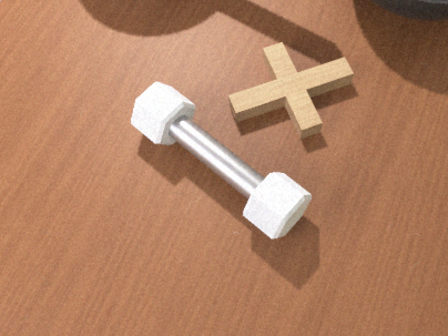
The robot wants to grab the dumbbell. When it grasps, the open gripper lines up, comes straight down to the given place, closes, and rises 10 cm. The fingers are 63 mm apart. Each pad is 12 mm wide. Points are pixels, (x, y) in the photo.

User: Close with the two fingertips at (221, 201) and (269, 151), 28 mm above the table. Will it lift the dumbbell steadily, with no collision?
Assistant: No.
